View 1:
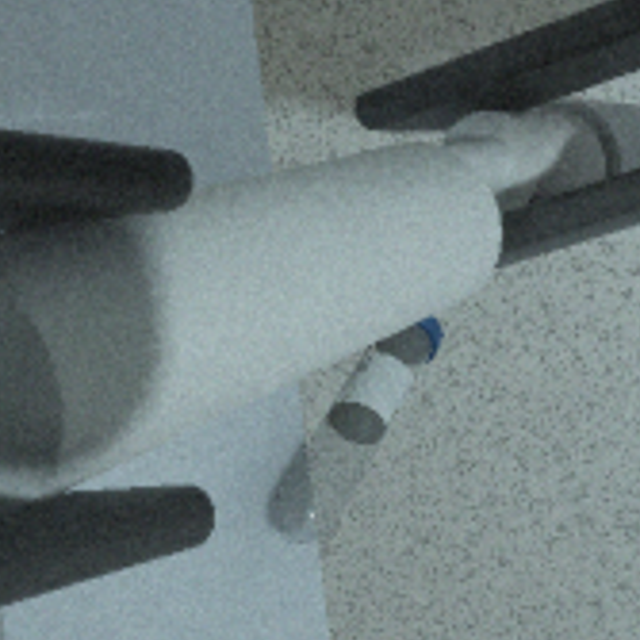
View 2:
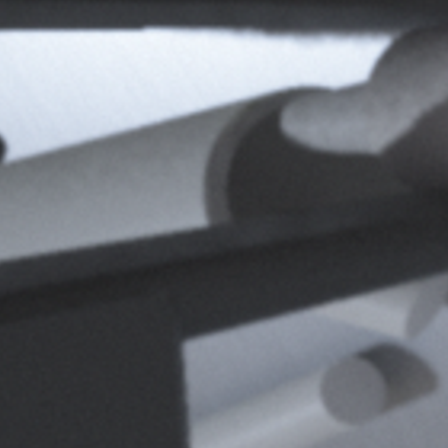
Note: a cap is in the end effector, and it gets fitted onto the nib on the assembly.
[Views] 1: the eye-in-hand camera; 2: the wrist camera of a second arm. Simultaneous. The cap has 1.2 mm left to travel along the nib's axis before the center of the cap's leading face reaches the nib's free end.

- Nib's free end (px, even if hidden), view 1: (436, 167)
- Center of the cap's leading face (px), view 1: (425, 224)
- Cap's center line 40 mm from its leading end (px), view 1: (118, 330)
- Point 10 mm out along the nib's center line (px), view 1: (379, 167)
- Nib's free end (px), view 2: (307, 122)
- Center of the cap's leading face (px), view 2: (328, 191)
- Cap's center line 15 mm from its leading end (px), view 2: (170, 230)
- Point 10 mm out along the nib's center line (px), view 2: (190, 135)
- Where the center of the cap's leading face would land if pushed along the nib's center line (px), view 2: (342, 190)
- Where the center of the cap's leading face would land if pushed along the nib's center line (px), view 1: (431, 224)
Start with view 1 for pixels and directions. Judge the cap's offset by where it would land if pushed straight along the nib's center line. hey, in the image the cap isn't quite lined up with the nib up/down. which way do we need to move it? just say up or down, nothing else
up
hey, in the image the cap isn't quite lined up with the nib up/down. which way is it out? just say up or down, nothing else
down
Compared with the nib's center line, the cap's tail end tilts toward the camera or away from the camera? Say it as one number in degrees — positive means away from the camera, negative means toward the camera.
1
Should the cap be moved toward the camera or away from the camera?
toward the camera
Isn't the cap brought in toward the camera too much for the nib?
No
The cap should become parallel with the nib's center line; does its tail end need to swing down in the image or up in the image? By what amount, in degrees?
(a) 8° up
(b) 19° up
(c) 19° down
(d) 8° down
a
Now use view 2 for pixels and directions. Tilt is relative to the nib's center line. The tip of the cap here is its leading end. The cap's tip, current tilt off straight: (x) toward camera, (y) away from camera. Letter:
x
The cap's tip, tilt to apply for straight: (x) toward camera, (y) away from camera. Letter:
y
